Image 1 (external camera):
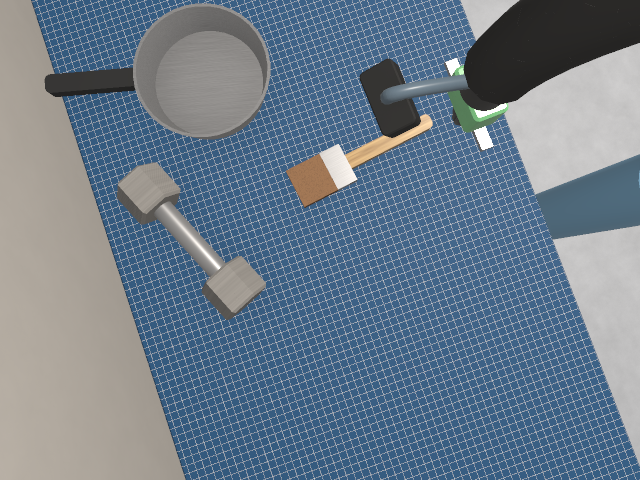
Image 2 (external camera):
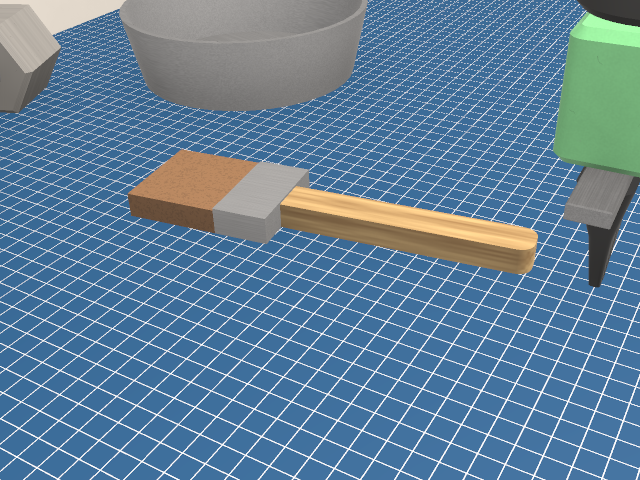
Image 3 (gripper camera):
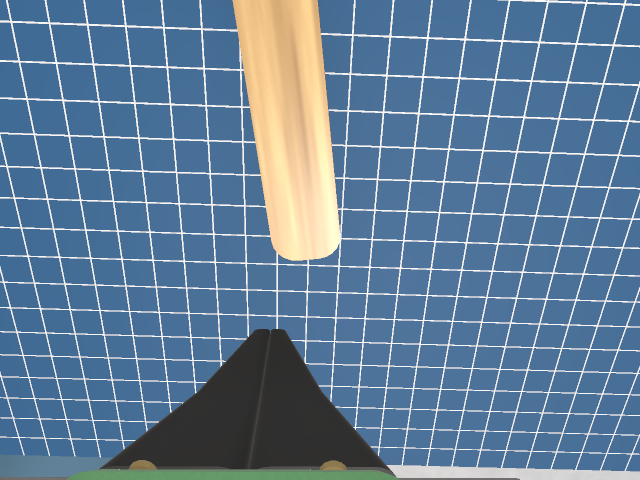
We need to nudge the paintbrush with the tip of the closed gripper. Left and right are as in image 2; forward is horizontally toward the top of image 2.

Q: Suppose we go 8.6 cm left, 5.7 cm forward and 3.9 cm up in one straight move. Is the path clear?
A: Yes
